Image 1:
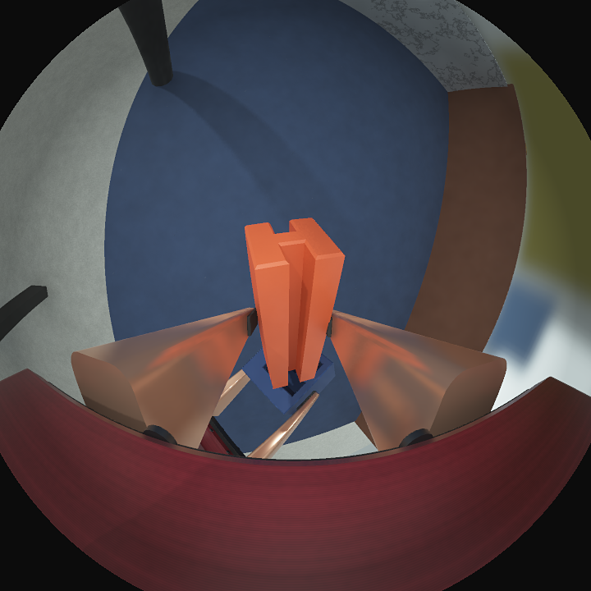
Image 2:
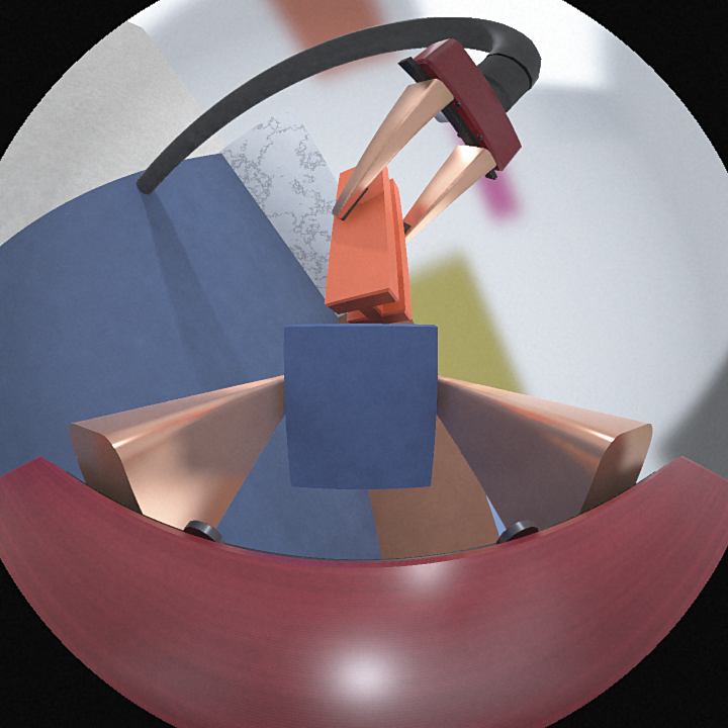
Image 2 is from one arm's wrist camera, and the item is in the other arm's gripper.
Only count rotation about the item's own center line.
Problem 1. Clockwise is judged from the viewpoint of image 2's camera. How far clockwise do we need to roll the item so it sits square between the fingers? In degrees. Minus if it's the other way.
-16.8

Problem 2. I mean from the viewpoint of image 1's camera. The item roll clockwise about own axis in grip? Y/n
No

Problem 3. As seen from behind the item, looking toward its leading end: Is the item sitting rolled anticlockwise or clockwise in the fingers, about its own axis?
Anticlockwise

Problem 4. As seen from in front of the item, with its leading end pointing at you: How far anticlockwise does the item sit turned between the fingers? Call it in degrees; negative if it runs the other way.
-16.8
